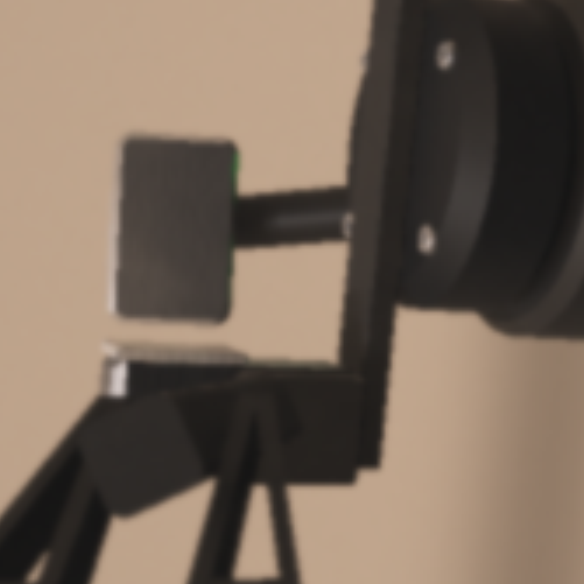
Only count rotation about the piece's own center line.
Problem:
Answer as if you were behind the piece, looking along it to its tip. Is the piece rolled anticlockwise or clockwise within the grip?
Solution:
anticlockwise
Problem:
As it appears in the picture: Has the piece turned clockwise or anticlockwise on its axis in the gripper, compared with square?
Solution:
anticlockwise
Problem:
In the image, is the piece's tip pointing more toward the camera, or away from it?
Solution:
away
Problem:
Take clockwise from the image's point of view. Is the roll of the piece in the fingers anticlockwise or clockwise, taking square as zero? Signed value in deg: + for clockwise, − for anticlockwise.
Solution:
-24
